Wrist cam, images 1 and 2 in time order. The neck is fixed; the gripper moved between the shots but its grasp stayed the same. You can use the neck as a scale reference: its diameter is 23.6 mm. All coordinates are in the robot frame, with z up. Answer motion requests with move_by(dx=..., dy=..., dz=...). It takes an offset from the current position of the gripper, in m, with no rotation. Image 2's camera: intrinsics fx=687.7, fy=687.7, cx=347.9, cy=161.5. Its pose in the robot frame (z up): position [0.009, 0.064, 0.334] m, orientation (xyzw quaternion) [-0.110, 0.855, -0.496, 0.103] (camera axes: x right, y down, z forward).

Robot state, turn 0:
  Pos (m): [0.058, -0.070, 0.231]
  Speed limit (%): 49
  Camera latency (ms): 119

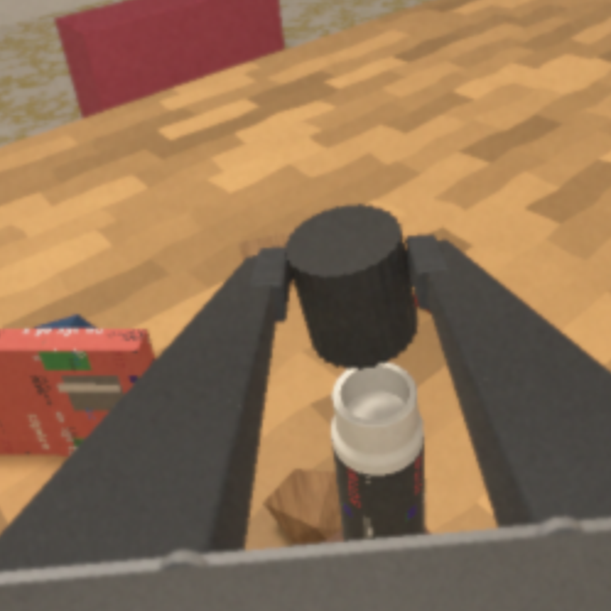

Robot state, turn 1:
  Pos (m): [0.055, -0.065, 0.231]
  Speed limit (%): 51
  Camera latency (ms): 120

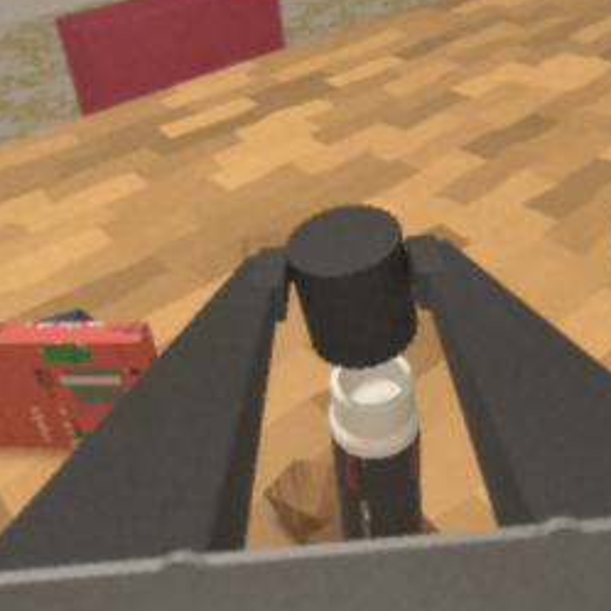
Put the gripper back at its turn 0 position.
move_by(dx=0.003, dy=-0.005, dz=0.000)
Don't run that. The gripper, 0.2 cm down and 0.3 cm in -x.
move_by(dx=-0.003, dy=0.000, dz=-0.002)
